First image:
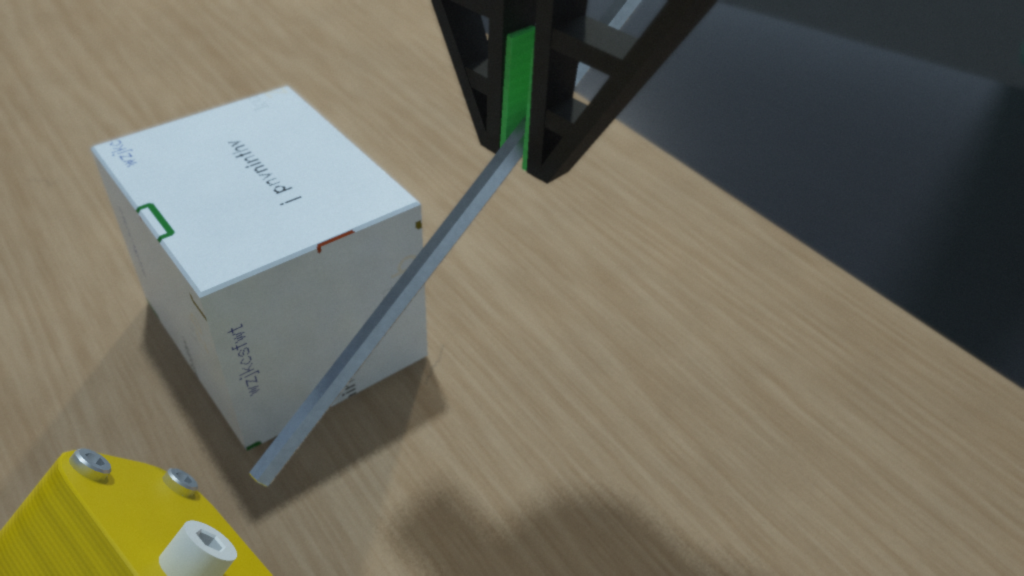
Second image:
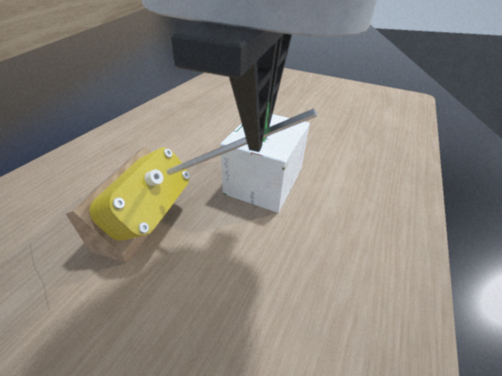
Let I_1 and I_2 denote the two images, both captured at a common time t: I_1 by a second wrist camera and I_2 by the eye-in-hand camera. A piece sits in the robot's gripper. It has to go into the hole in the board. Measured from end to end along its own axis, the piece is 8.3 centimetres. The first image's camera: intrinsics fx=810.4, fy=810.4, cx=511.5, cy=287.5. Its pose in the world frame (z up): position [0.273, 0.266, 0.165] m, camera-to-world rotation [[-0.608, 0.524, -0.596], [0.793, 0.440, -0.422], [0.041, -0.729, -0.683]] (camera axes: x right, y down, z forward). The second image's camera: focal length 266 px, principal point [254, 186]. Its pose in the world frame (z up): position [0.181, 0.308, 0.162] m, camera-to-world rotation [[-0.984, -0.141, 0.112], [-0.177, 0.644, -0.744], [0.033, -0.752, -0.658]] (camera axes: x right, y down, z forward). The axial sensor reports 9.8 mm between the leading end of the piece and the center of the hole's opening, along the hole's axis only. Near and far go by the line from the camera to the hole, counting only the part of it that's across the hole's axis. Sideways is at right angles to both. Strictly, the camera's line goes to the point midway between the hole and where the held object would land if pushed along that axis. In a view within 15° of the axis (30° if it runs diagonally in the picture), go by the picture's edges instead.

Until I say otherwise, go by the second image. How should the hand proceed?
It's lined up and straight, so push it straight in.
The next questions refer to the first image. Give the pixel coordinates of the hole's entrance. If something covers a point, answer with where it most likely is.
[211, 540]
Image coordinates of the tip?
[259, 479]
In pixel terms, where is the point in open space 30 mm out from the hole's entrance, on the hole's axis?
[353, 355]
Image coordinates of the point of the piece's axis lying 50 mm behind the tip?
[489, 181]
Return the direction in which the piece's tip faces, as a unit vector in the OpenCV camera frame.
[-0.60, 0.79, -0.08]
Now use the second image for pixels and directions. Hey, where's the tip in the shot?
[168, 172]
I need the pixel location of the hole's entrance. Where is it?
[156, 176]
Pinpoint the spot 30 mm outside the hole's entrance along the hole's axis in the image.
[194, 161]
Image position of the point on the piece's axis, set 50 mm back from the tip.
[243, 141]
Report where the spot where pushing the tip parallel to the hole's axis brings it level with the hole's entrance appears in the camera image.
[157, 176]
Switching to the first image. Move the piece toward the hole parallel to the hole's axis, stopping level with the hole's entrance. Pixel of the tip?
[212, 540]
